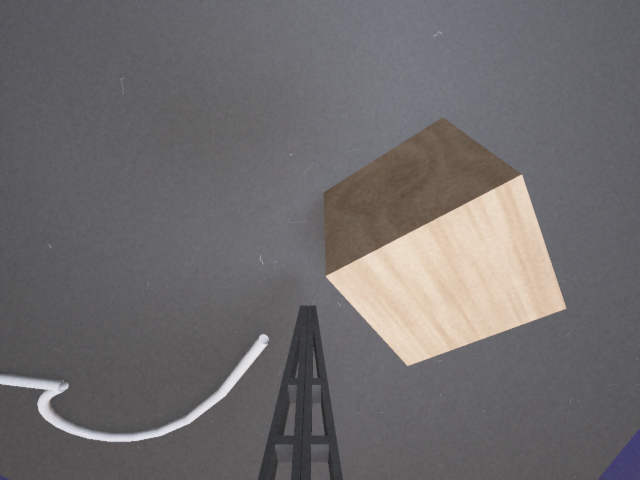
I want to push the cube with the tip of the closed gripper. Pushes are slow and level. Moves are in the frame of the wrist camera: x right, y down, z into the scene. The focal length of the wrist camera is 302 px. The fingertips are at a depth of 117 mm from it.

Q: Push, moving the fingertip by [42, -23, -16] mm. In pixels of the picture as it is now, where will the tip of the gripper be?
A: [431, 258]

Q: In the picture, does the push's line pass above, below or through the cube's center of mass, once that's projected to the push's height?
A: Through it

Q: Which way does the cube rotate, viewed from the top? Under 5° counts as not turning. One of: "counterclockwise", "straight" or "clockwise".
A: straight
